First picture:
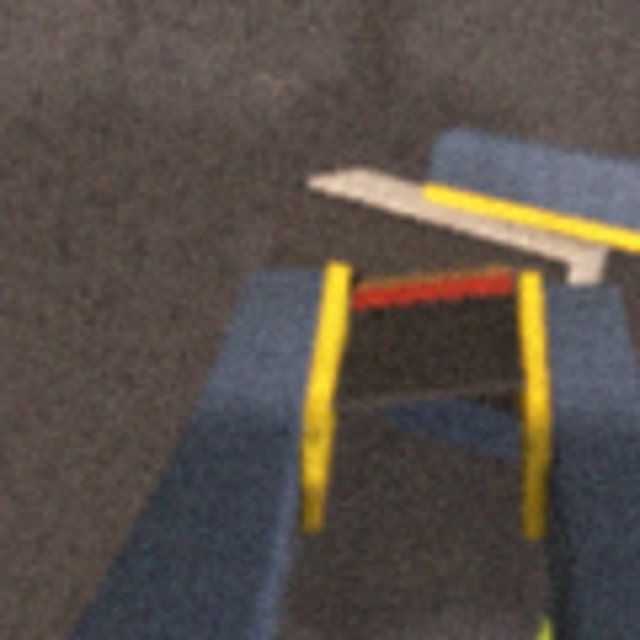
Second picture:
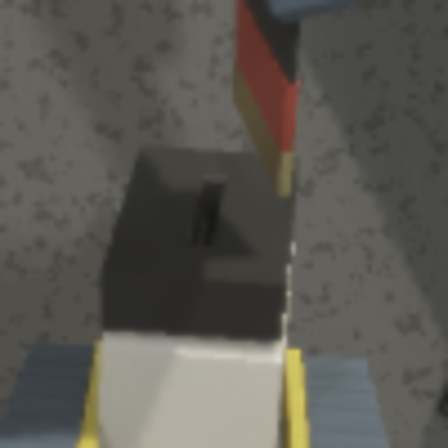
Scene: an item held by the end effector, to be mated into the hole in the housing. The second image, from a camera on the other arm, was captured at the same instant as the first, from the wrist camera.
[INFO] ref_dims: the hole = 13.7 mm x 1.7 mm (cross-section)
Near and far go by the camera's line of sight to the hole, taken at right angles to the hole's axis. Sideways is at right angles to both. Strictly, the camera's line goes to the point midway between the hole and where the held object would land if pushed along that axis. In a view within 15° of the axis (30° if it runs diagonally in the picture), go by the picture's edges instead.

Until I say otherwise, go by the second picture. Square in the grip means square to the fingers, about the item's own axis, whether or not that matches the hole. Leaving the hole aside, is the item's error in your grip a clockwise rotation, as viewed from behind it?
No

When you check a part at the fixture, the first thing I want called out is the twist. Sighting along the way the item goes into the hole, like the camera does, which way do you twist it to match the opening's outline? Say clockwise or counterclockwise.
clockwise

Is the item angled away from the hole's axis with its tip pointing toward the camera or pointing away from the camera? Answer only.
Away

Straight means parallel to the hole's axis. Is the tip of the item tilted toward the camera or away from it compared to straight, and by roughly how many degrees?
Away from the camera, 15°

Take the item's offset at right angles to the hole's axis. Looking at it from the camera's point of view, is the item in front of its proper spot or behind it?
front

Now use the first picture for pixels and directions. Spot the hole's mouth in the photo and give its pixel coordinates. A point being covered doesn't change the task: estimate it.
(404, 302)

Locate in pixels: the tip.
(434, 278)

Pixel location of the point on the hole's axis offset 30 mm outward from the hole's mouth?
(294, 354)

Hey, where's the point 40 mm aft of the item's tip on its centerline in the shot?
(429, 389)

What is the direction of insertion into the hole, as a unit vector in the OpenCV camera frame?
[0.16, -0.14, 0.98]

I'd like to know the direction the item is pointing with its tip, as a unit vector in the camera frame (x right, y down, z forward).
[-0.09, -0.20, 0.98]

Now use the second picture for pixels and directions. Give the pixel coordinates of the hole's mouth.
(207, 209)

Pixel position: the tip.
(260, 146)

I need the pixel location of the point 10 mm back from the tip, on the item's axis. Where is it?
(266, 35)

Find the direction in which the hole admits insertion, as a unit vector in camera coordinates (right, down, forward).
[-0.07, 0.86, 0.50]

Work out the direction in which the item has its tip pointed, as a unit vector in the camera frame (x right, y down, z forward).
[-0.06, 0.71, 0.70]

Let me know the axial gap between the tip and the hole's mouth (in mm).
7.3 mm

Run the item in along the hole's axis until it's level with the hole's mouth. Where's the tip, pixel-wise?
(255, 231)

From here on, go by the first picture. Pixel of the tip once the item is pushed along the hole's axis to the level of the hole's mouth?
(456, 268)

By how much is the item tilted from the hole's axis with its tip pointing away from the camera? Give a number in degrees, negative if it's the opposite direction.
12

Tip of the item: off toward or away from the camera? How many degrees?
Away, 12°
